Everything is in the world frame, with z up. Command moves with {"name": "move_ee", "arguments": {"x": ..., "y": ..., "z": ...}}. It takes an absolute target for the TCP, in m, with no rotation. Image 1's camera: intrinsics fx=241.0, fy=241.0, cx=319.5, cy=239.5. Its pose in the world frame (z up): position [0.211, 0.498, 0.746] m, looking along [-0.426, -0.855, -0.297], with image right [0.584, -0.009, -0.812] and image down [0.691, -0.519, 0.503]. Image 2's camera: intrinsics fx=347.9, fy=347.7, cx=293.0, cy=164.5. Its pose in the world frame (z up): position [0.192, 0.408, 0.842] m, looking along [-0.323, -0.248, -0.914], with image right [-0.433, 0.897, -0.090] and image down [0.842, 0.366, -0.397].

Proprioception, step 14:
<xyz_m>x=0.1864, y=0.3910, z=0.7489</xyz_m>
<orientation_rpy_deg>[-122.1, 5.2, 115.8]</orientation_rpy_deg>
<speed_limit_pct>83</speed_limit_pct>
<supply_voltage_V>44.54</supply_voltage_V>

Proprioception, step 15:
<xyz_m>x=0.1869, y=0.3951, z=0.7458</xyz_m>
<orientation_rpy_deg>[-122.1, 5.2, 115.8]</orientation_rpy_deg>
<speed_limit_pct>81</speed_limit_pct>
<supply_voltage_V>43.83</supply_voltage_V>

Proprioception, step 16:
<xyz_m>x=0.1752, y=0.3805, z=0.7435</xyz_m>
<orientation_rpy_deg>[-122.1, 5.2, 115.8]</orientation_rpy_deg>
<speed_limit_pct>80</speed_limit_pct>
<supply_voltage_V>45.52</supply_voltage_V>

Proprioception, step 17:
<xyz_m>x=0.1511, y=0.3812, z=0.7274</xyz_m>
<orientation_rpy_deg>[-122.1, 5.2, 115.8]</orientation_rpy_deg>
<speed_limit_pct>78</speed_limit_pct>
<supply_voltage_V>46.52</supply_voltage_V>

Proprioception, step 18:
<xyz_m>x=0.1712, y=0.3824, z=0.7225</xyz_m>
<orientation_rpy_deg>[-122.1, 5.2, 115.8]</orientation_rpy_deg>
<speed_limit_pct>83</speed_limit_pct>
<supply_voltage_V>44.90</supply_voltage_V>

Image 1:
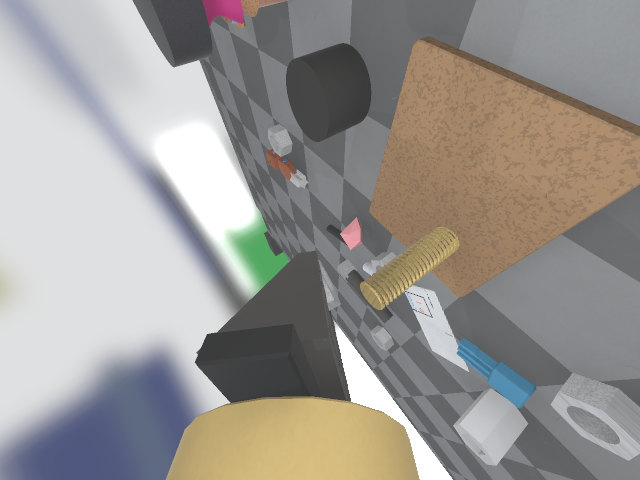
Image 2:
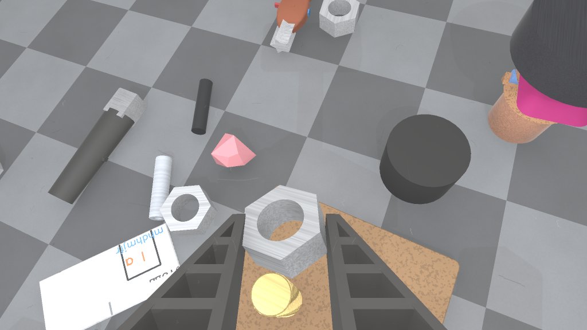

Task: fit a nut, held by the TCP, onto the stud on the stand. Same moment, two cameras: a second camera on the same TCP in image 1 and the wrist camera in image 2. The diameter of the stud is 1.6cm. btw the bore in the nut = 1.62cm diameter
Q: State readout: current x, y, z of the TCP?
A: x=0.1712, y=0.3824, z=0.7225
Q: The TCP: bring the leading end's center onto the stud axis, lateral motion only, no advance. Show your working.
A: Now at x=0.1712, y=0.3824, z=0.7225
Move by x=0.0194, y=0.0000, z=0.0000
x: 0.1712 + 0.0194 = 0.1906
y: 0.3824 + 0.0000 = 0.3824
z: 0.7225 + 0.0000 = 0.7225
Answer: {"name": "move_ee", "arguments": {"x": 0.1906, "y": 0.3824, "z": 0.7225}}
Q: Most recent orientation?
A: [-122.1, 5.2, 115.8]
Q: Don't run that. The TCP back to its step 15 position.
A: {"name": "move_ee", "arguments": {"x": 0.1869, "y": 0.3951, "z": 0.7458}}
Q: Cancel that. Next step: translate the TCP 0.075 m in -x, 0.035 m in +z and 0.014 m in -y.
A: {"name": "move_ee", "arguments": {"x": 0.0962, "y": 0.3684, "z": 0.7575}}
